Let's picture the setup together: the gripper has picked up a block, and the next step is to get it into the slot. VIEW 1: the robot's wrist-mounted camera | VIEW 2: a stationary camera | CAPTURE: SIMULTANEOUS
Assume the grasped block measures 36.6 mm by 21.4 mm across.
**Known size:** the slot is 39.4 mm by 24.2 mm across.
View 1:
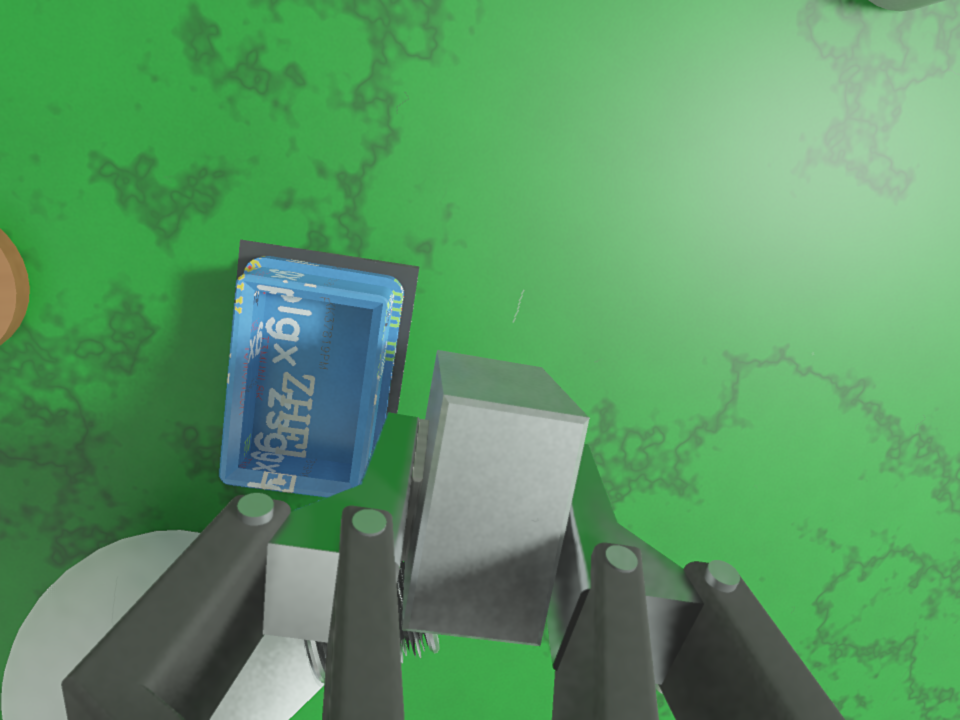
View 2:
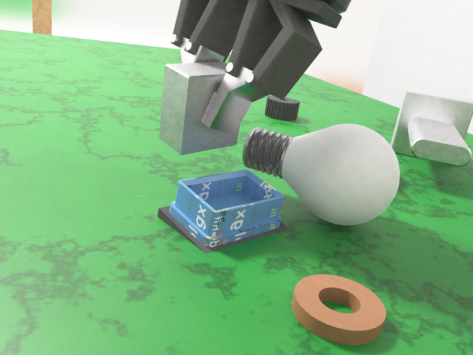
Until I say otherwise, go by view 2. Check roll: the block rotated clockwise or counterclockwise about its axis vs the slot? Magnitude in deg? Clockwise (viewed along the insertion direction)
clockwise, 1 degree

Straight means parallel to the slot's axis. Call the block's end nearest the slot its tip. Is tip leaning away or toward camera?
away

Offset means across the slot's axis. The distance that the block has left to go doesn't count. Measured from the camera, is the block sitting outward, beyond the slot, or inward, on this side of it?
Outward

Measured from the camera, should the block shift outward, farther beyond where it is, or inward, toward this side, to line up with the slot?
Inward

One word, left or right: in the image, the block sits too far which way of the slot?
left

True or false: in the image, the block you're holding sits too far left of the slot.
True

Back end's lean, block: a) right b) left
b
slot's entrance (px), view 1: [302, 393]
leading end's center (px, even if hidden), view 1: [473, 444]
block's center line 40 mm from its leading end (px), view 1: [493, 525]
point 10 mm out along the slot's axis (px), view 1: [292, 408]
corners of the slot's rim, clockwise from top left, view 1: [252, 292], [372, 310], [348, 486], [235, 471]
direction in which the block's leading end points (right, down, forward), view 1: [-0.09, -0.18, 0.98]
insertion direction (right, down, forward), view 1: [-0.06, -0.25, 0.97]
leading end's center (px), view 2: [198, 142]
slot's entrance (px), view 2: [233, 188]
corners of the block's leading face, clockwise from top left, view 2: [161, 139], [213, 131], [234, 145], [181, 155]
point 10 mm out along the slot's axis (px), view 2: [237, 170]
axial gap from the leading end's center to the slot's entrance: 8.1 mm
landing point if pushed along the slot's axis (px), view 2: [195, 155]
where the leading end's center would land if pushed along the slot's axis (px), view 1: [471, 430]
